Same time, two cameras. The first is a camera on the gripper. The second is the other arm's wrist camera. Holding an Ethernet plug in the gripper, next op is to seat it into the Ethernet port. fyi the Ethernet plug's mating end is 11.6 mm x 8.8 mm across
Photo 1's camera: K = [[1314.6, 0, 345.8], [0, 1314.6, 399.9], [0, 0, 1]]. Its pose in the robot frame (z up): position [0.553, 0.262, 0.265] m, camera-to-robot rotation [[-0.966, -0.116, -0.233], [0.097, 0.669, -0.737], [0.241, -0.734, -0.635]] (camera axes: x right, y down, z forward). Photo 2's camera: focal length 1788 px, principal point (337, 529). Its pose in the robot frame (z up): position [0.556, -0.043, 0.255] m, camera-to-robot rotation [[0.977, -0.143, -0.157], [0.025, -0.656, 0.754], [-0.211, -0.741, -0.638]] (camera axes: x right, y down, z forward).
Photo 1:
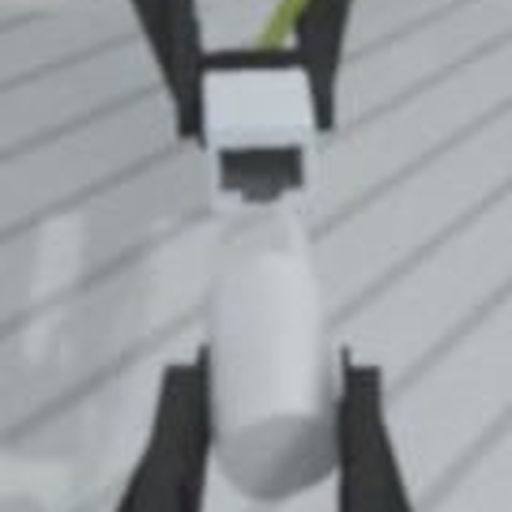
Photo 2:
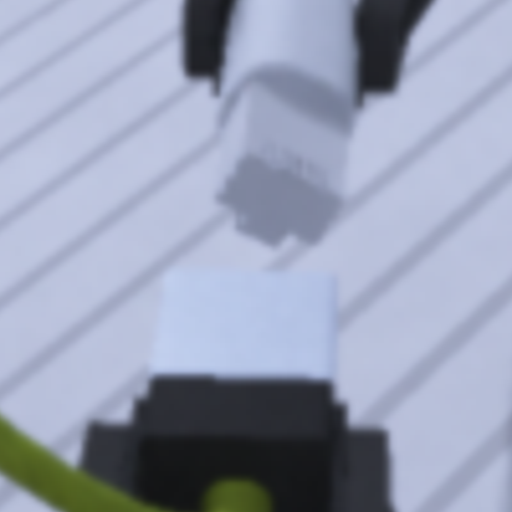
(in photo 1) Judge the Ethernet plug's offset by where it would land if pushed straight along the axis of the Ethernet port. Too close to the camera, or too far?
Too close.
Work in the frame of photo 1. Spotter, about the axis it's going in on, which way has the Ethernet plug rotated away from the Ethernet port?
Counterclockwise
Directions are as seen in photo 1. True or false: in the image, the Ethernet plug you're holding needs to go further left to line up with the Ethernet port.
False
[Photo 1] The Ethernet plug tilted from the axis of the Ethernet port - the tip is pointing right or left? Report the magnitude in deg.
0°
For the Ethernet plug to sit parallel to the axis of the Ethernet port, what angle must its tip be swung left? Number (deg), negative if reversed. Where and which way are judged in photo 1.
0
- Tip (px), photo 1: (257, 232)
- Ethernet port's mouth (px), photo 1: (261, 168)
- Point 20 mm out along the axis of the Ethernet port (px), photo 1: (269, 244)
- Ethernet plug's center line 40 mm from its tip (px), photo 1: (275, 429)
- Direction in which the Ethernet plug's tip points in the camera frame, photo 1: [-0.10, -0.65, 0.75]
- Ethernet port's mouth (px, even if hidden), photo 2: (253, 335)
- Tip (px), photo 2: (279, 200)
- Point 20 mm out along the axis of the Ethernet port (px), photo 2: (263, 218)
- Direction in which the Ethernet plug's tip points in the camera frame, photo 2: [-0.02, 0.68, -0.74]
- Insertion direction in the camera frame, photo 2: [-0.02, 0.68, -0.74]
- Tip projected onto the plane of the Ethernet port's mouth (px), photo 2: (270, 318)
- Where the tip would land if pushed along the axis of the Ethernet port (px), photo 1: (250, 157)
